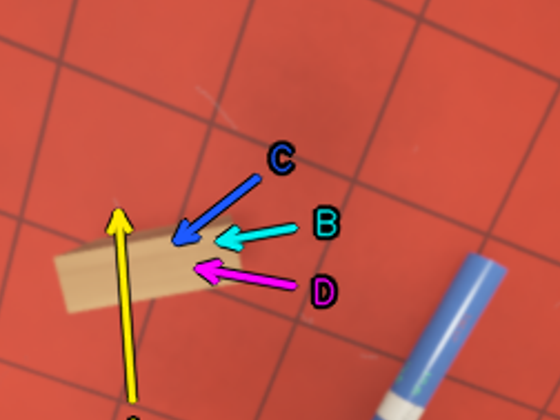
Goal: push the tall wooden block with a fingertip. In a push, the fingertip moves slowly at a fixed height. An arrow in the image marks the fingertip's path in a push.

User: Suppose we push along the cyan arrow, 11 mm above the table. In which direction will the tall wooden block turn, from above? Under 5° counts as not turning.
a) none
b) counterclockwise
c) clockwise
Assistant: a
